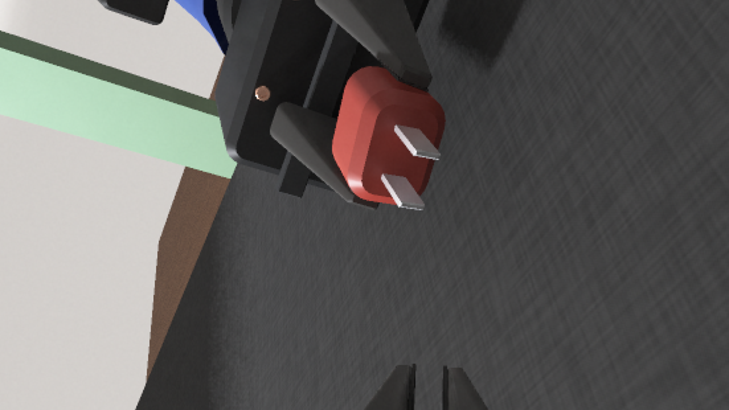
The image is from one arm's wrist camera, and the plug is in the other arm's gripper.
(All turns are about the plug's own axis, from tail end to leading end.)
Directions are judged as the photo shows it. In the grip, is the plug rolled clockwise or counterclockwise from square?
counterclockwise
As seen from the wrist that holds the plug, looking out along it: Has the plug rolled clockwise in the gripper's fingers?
yes
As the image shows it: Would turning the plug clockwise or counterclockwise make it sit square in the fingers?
clockwise
